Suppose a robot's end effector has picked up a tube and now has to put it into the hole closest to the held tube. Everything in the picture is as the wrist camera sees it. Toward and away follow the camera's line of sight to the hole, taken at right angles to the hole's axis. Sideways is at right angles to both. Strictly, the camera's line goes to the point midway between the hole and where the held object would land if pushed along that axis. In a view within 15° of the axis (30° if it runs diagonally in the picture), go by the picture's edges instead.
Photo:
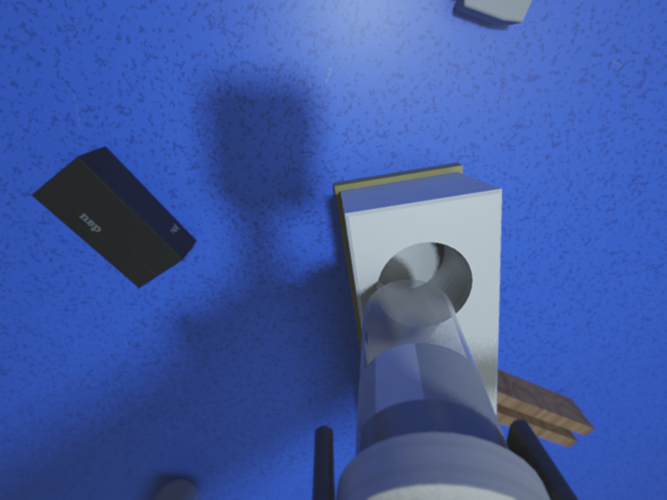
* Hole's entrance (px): (424, 286)
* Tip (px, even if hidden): (407, 316)
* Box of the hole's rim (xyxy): [377, 242, 472, 327]
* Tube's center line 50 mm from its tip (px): (434, 485)
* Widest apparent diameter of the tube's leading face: 81 px
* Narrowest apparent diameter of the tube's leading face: 67 px
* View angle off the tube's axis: 35 degrees
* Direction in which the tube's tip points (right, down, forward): [0.11, -0.39, 0.91]
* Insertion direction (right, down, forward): [-0.02, -0.36, 0.93]
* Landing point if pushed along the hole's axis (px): (404, 308)
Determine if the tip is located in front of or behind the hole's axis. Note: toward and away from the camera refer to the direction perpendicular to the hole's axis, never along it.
Behind
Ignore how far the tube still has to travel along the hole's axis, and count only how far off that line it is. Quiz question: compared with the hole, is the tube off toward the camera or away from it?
Away from it
